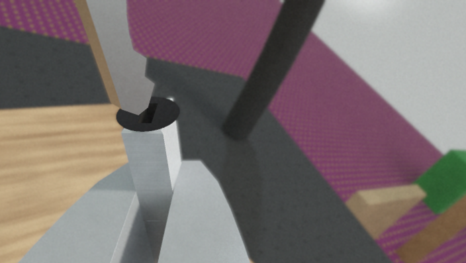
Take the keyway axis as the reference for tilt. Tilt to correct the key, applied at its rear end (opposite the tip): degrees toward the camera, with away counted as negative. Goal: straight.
-10°

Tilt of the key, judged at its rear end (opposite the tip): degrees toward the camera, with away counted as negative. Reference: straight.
10°

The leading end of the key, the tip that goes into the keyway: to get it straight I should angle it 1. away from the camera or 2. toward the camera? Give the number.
2

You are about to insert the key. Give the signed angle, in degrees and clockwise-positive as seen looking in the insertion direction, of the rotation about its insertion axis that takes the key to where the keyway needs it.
-34°

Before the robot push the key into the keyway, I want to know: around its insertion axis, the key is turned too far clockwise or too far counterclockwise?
Too far clockwise

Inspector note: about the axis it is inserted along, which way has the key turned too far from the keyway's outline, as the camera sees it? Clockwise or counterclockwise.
clockwise

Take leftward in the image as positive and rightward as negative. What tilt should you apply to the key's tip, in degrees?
3°

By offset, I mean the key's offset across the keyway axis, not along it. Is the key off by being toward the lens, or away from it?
Toward the lens, 15 mm.

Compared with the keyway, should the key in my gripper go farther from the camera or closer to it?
It should go farther from the camera.

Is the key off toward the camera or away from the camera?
toward the camera
